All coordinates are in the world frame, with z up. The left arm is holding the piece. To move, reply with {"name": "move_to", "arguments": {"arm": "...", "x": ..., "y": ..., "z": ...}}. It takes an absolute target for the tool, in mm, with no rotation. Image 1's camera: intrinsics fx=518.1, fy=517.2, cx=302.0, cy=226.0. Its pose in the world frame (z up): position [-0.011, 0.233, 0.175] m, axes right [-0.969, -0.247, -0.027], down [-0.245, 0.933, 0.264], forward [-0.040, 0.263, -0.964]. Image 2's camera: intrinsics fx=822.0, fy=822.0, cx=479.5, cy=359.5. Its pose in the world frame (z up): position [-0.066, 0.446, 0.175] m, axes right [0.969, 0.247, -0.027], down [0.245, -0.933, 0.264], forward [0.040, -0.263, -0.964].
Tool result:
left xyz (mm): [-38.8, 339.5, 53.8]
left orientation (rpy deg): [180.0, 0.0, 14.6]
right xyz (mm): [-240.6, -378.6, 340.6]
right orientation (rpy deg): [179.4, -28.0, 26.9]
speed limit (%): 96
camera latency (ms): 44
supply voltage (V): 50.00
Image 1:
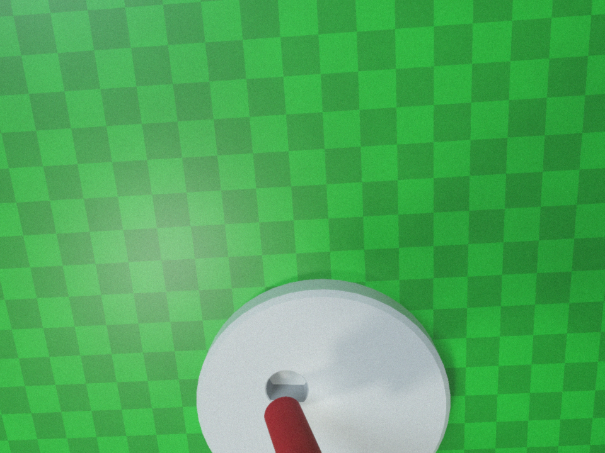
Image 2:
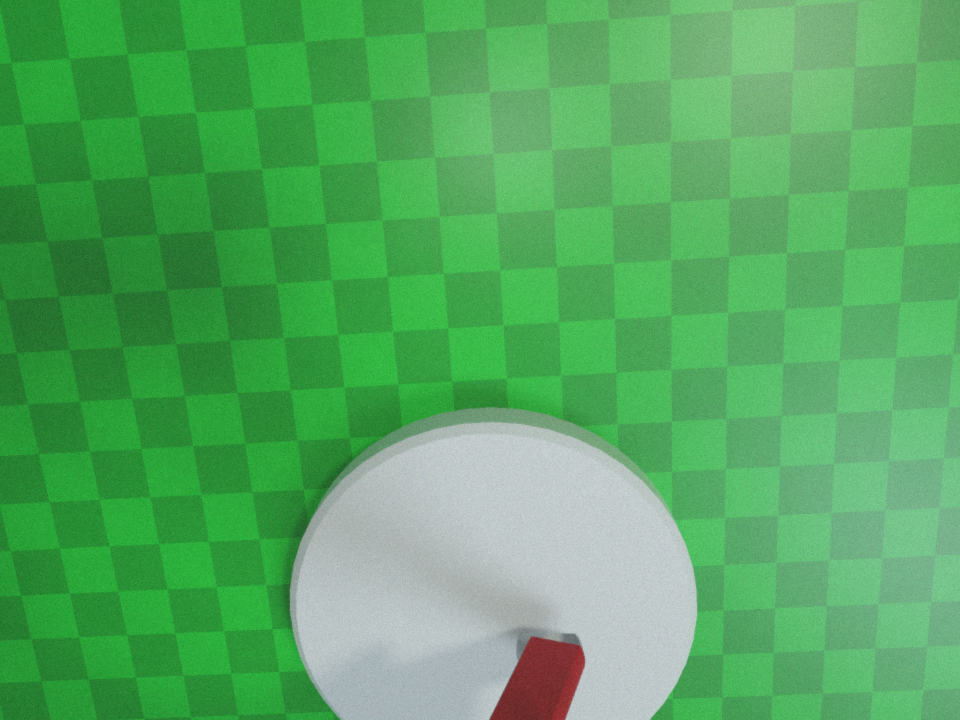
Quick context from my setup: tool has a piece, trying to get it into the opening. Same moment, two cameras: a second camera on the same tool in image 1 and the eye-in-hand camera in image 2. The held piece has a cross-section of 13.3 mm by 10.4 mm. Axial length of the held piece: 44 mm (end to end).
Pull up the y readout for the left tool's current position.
339.5
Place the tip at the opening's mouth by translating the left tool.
{"name": "move_to", "arguments": {"arm": "left", "x": -38.7, "y": 335.0, "z": 46.1}}
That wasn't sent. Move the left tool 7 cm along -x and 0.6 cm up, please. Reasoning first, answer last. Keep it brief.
Now at [-38.8, 339.5, 53.8]
Move by [-70.0, 0.0, 6.0]
x: -38.8 - 70.0 = -108.8
y: 339.5 + 0.0 = 339.5
z: 53.8 + 6.0 = 59.8
Answer: {"name": "move_to", "arguments": {"arm": "left", "x": -108.8, "y": 339.5, "z": 59.8}}
